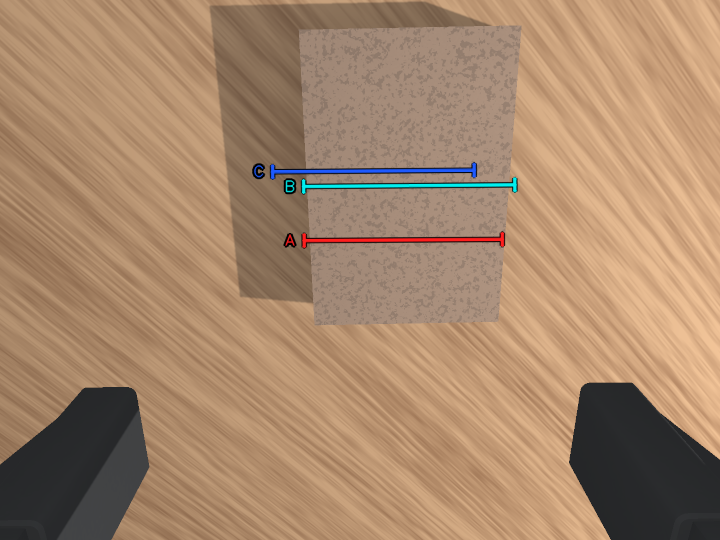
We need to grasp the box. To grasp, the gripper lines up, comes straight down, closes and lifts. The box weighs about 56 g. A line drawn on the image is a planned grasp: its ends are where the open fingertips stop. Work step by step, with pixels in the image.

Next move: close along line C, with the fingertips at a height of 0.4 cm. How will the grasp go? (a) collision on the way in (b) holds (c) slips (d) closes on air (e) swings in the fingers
Open fingertips: (272, 171) and (474, 170)
Way in: a finger hits the box at (486, 202).
Answer: a
